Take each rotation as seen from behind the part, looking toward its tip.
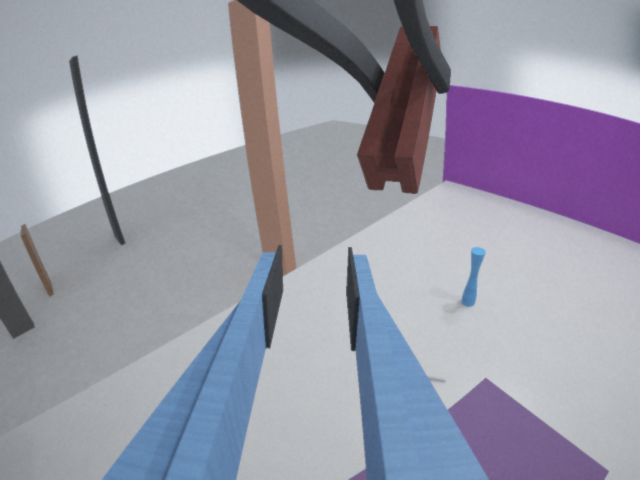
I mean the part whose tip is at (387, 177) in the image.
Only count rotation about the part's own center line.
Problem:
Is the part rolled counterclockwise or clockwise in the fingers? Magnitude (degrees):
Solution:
20° counterclockwise
